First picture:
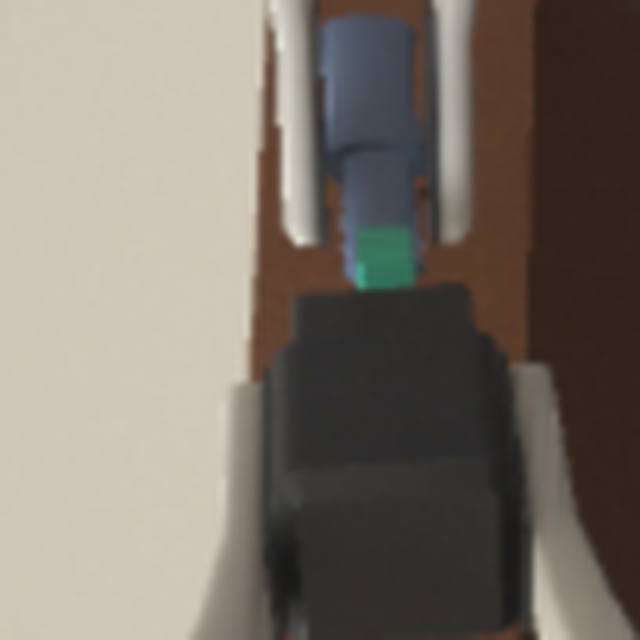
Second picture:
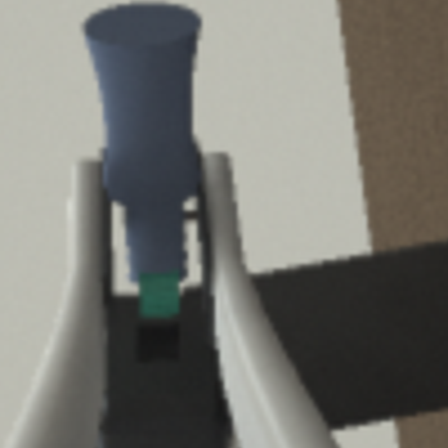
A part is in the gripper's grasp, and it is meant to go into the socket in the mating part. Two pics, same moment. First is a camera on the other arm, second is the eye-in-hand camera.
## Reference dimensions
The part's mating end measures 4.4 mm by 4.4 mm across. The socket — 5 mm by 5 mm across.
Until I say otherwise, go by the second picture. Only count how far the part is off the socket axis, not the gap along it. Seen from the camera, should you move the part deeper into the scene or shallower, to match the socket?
Shallower
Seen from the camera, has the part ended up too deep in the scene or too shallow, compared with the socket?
Too deep
